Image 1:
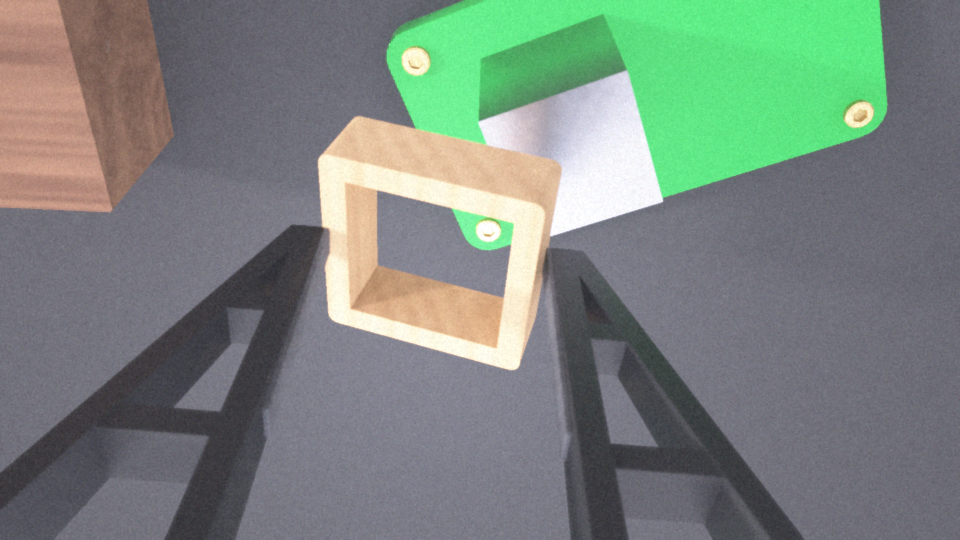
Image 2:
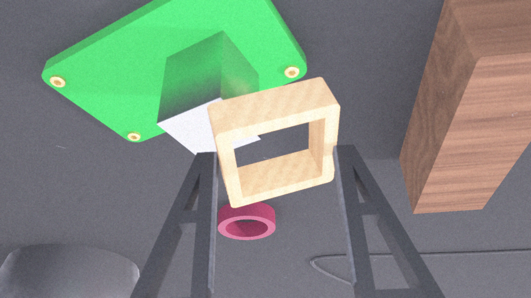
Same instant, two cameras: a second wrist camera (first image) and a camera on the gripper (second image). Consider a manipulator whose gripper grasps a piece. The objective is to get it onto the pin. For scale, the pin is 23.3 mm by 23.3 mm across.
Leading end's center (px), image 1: [449, 225]
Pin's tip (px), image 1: [573, 163]
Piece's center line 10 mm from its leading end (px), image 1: [428, 264]
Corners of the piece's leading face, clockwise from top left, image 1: [352, 113], [564, 161], [534, 323], [357, 276]
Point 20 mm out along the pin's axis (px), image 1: [586, 228]
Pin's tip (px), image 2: [210, 131]
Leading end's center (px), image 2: [269, 131]
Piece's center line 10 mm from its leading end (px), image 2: [279, 156]
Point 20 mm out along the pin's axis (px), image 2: [206, 187]
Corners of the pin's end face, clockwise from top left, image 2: [156, 123], [220, 97], [260, 139], [201, 160]
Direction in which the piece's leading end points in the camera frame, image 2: [-0.27, -0.71, 0.65]
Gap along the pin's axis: 8 mm
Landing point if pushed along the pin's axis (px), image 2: [268, 110]
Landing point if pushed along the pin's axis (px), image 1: [451, 200]

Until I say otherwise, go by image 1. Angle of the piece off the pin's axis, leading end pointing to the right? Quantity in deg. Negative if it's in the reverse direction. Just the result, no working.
16

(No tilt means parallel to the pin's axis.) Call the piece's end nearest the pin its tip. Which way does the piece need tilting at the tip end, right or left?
Left

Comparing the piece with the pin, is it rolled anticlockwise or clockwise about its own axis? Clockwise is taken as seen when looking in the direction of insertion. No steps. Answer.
Clockwise

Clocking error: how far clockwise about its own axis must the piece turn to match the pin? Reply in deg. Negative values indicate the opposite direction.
-26

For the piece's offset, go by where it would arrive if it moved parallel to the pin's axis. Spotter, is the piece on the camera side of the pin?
No

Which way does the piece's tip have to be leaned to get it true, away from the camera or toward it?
Away

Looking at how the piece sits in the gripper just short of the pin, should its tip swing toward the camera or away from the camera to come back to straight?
Its tip should swing 4° away from the camera.

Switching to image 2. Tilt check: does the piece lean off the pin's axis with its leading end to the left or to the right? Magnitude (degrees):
Left, 14 degrees

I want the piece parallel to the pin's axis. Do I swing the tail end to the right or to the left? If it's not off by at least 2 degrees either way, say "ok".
Left
